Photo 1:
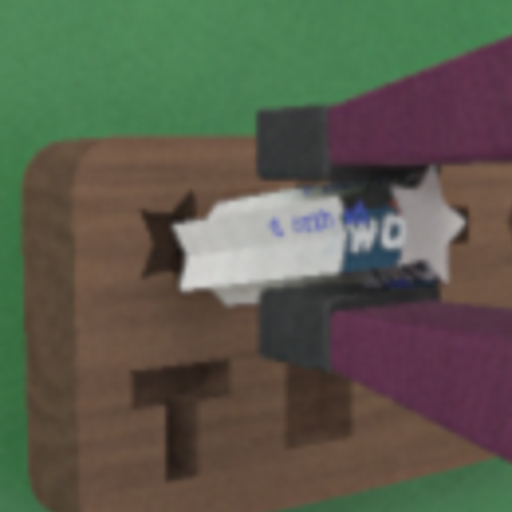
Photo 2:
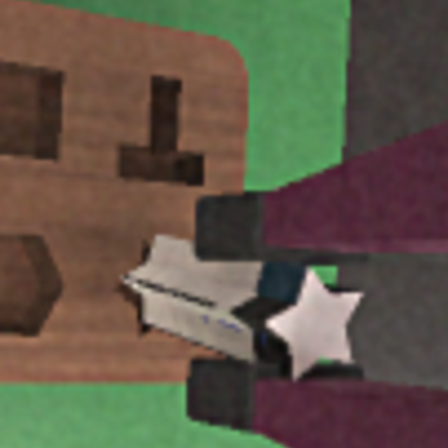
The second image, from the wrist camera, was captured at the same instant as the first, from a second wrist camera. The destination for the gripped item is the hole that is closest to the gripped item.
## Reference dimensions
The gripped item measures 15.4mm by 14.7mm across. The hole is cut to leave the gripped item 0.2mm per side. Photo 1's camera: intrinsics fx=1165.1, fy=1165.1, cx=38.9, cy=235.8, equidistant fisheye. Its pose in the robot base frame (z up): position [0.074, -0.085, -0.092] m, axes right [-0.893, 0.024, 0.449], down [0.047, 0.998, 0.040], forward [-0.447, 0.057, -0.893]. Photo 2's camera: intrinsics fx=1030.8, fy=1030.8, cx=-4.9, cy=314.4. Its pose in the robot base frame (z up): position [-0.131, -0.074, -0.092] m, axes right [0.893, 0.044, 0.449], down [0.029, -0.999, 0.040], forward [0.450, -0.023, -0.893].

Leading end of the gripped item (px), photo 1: (210, 255)
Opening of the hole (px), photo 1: (180, 242)
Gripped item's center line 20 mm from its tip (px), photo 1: (305, 241)
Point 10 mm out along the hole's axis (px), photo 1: (218, 245)
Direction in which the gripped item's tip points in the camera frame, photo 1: [-0.54, 0.10, 0.84]
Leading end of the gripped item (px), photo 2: (163, 280)
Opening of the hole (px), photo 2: (156, 290)
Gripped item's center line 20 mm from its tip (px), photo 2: (227, 299)
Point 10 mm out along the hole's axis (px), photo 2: (191, 292)
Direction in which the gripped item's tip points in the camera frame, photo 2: [-0.33, -0.17, 0.93]
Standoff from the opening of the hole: 5.0 mm
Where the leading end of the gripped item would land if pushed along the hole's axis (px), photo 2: (146, 280)
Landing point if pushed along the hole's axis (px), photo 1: (191, 253)

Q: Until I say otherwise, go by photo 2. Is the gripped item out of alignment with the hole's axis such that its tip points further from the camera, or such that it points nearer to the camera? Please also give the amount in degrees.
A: Further, 6.7°

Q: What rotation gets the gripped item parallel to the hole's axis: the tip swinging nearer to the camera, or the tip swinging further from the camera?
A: Nearer

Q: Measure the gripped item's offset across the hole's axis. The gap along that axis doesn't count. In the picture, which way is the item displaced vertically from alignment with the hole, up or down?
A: Up
